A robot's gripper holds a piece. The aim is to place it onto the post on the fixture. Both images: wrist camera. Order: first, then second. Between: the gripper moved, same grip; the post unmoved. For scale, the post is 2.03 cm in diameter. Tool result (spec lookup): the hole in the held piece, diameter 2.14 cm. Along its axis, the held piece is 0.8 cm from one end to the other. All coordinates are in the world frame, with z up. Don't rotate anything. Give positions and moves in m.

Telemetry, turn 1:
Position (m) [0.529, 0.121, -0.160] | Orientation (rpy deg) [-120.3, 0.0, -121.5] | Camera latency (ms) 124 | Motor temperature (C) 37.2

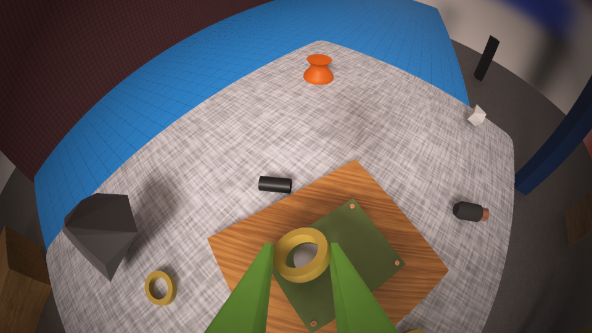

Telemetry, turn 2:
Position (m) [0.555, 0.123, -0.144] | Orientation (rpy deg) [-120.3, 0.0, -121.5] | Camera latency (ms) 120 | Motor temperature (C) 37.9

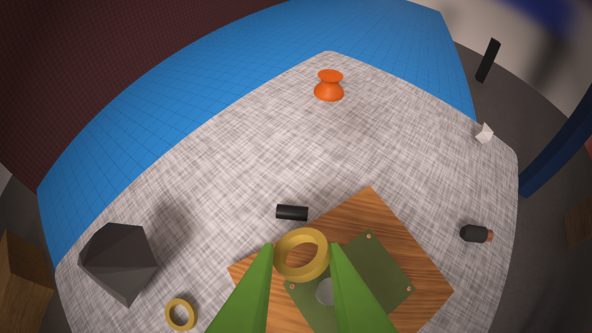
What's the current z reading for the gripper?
-0.144 m
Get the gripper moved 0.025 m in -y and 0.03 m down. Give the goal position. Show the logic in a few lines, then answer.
Now at [0.555, 0.123, -0.144]
Move by [0.000, -0.025, -0.030]
x: 0.555 + 0.000 = 0.555
y: 0.123 - 0.025 = 0.098
z: -0.144 - 0.030 = -0.174
=> [0.555, 0.098, -0.174]
